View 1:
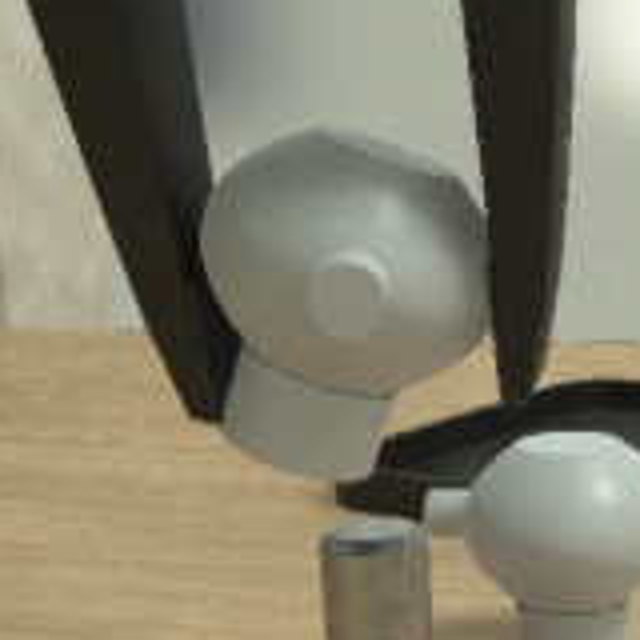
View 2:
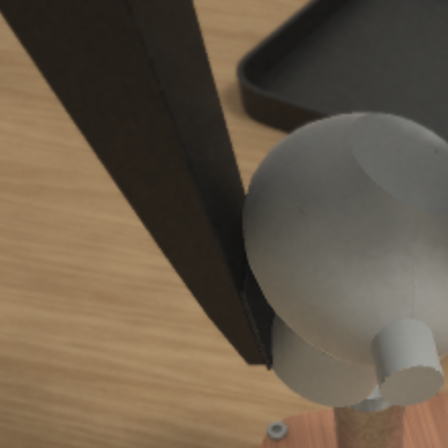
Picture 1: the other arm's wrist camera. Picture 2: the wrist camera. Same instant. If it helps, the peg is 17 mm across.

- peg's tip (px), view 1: (372, 528)
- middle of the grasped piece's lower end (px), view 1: (296, 448)
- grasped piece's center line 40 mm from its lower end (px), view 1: (378, 184)
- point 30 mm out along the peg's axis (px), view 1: (359, 333)
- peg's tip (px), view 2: (368, 376)
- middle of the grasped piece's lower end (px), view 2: (323, 360)
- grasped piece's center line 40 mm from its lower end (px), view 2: (402, 189)
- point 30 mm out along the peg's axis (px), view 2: (364, 265)
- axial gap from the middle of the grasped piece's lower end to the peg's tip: 14.7 mm
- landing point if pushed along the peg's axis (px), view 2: (328, 408)
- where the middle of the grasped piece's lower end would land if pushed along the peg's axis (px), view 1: (303, 545)

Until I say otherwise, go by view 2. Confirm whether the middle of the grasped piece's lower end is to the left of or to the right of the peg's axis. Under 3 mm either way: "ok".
left

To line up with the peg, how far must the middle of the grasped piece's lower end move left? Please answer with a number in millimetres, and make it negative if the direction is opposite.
-9.1

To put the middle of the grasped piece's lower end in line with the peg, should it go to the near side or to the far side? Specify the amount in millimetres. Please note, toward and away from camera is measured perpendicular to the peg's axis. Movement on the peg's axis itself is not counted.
far side, 8.6 mm

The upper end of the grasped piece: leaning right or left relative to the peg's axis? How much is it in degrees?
right, 21 degrees

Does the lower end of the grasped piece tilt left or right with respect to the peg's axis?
left

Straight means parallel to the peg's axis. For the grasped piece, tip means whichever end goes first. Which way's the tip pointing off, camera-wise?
Away from the camera.
